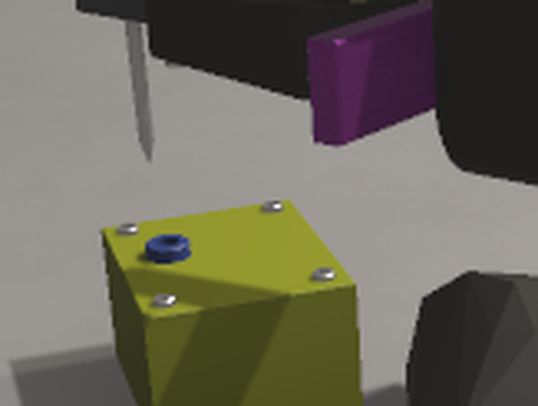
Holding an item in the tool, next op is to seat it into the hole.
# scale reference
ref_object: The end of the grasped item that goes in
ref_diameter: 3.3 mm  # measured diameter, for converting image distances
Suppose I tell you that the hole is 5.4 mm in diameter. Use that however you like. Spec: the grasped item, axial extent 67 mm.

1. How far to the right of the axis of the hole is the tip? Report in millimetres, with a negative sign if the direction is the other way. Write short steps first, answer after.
Tip at (149, 162), hole at (167, 241)
Gap along the axis ≈ 19.1 mm
Pushed straight in, it lands at (158, 245)
Its miss has a component of 9.3 px to the left
Scale that way ≈ 4.58 px/mm
Offset = 9.3 / 4.58 = 2.0 mm
Final answer: -2.0

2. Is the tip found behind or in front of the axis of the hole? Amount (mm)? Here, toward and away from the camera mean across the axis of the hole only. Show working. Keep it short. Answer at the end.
Tip at (149, 162), hole at (167, 241)
Gap along the axis ≈ 19.1 mm
Pushed straight in, it lands at (158, 245)
Its miss has a component of 2.7 px toward the viewer
Scale that way ≈ 1.67 px/mm
Offset = 2.7 / 1.67 = 1.6 mm
Final answer: 1.6 mm in front

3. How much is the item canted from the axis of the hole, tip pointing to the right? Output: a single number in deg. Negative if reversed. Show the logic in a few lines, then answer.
Tip at (149, 162)
30 mm back along its center line: (133, 26)
If it were straight, that would be at (134, 23)
The difference has a component of 1.7 px to the left
At about 4.89 px/mm, that's 1.7 / 4.89 = 0.3 mm
Its top leans asin(0.3 / 30) = 1° that way, so its tip points to the right
Final answer: 1
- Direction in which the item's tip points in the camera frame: [0.06, 0.86, 0.50]
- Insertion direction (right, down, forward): [0.06, 0.90, 0.44]
